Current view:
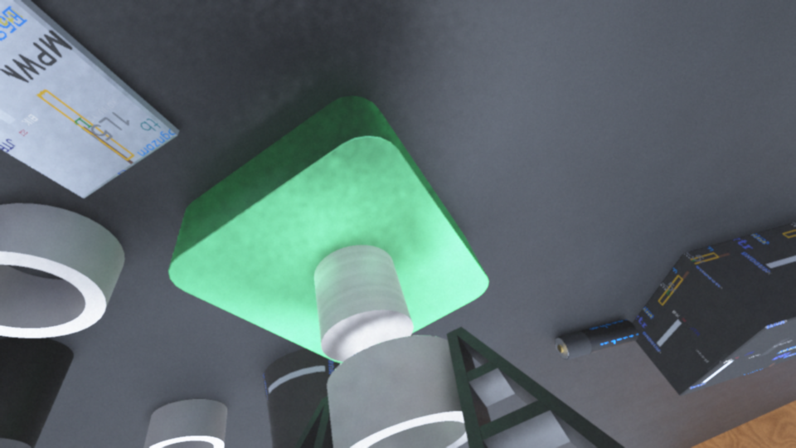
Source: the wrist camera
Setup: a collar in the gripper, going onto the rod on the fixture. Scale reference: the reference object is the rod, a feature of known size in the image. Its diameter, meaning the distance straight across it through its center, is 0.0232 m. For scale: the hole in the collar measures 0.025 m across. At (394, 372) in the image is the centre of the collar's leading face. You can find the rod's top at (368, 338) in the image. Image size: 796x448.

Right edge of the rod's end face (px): (413, 326)
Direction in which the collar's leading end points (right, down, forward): [-0.25, -0.66, 0.71]
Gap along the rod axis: 7.0 mm
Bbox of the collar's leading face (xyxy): [326, 334, 457, 402]
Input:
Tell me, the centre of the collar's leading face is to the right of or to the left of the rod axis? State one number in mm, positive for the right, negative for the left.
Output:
4.3
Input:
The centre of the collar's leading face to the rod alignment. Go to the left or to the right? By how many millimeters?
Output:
Left, 4.3 mm
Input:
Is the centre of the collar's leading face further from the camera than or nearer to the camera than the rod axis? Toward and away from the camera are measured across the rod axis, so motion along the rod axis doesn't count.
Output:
Further
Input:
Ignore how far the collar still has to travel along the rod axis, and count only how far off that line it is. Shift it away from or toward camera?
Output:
Toward
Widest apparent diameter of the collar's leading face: 134 px
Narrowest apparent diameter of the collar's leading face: 58 px
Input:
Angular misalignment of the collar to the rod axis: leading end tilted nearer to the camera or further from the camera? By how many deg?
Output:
0°
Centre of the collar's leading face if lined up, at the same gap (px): (374, 364)
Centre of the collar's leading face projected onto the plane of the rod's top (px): (387, 346)
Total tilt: 0°
